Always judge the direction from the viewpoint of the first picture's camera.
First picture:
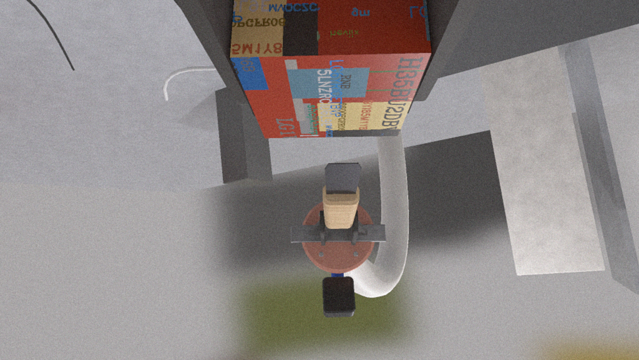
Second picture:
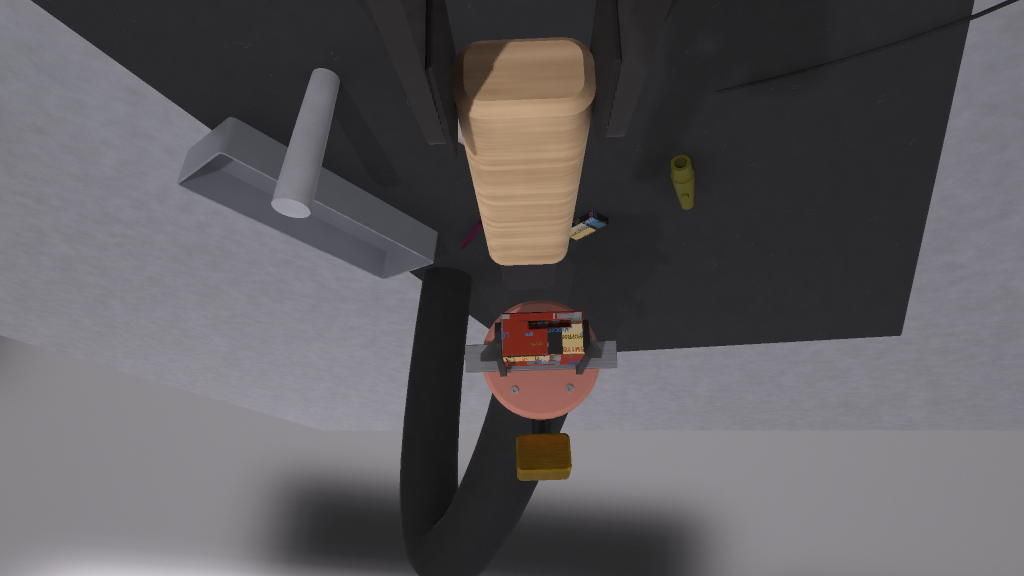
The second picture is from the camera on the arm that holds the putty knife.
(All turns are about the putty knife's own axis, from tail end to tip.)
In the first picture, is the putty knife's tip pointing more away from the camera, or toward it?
toward
